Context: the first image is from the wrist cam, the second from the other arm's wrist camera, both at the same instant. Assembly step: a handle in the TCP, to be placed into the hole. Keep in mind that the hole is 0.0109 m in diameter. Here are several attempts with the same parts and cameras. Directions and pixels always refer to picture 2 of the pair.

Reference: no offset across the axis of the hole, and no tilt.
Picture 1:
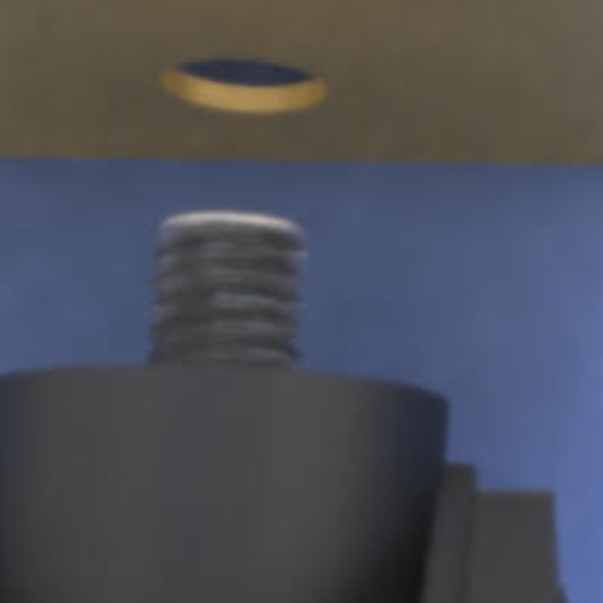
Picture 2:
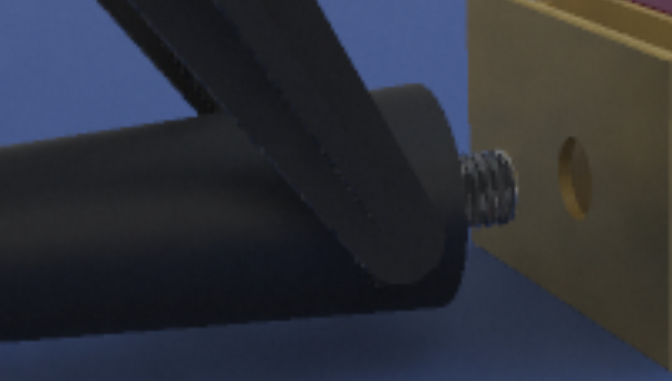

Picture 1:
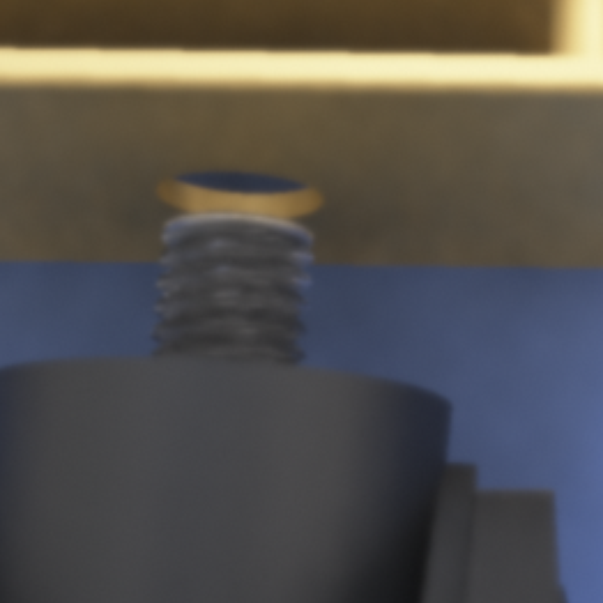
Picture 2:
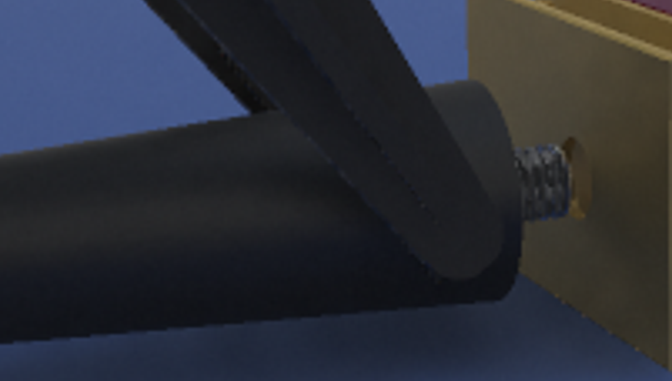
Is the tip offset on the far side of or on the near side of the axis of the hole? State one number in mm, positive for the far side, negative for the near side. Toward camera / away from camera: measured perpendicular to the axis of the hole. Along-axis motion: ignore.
-0.1
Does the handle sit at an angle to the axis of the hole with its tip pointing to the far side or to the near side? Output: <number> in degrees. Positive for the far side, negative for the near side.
-1
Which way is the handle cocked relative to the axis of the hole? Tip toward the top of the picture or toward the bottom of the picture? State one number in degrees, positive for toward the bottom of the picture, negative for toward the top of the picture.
0
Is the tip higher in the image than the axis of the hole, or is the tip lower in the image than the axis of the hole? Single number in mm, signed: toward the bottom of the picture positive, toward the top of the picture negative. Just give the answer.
0.1

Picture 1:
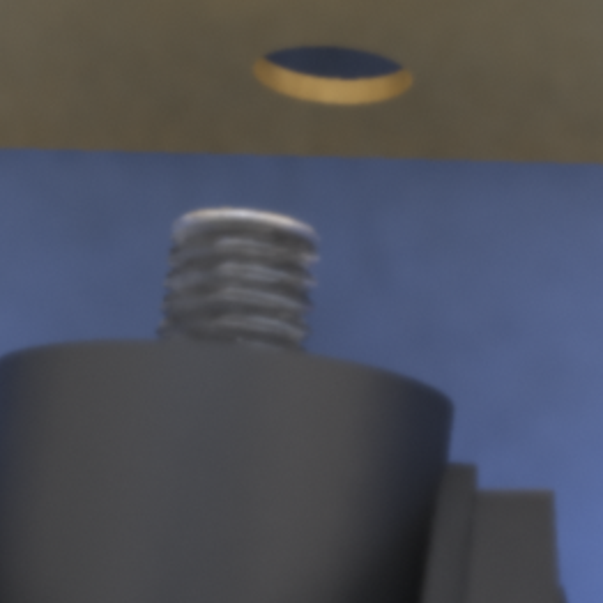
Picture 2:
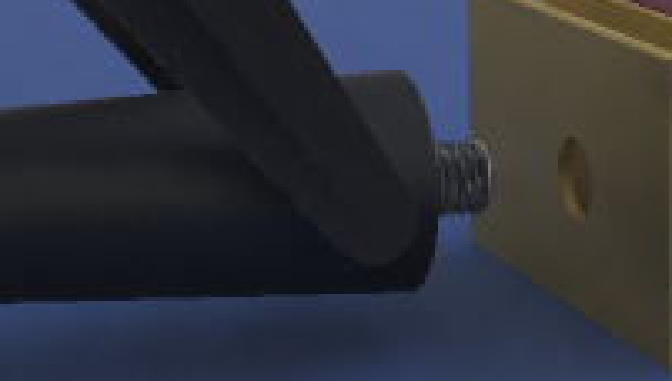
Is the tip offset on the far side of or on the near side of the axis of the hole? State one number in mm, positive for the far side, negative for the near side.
4.4
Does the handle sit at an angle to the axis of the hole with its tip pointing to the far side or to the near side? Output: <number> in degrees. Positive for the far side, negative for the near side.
0
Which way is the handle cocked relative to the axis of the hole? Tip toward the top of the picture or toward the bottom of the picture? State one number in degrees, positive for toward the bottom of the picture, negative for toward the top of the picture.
3
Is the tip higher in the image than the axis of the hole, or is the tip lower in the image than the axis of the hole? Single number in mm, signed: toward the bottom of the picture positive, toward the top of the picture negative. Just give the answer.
-1.7

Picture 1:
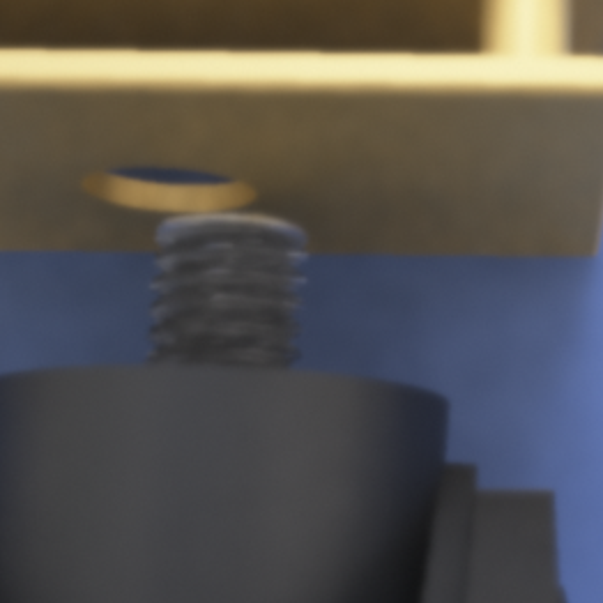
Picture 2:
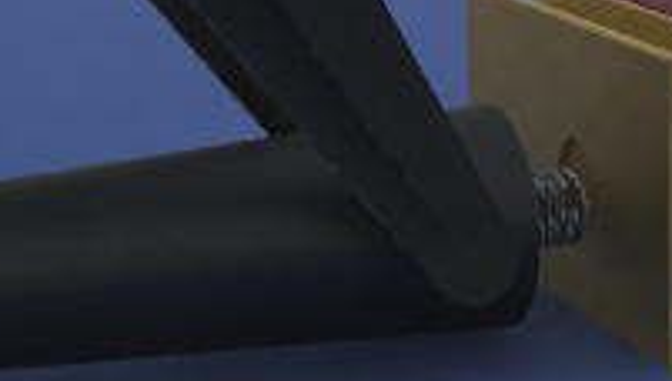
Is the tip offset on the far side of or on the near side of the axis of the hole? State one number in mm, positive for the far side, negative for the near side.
-2.9
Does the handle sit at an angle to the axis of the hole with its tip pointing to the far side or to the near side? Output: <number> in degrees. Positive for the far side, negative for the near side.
0
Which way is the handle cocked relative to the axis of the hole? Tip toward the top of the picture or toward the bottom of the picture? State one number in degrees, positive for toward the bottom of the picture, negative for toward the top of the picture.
0
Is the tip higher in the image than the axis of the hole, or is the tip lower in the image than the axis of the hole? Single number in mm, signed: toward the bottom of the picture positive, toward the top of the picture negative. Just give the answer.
3.5
